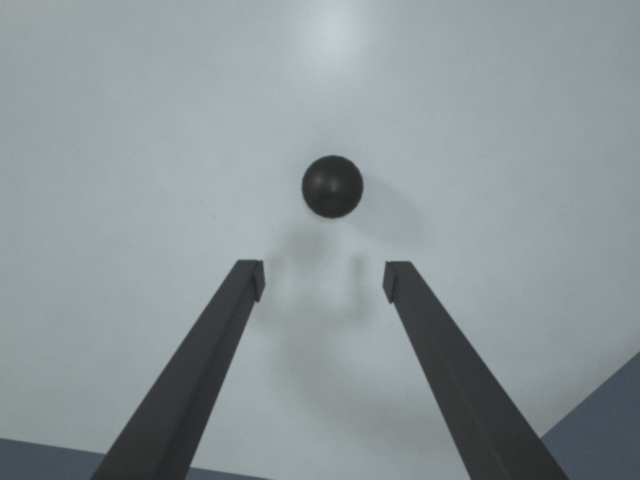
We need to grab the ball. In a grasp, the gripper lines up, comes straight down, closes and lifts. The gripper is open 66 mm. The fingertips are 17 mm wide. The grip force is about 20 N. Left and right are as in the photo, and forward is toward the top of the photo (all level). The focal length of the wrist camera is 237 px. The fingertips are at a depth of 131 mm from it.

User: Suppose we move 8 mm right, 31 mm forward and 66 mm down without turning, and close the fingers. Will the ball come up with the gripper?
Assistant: No

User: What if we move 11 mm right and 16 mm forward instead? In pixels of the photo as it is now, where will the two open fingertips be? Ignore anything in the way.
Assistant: (281, 246) and (407, 247)

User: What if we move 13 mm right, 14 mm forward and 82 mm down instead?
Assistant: (298, 207) and (376, 208)
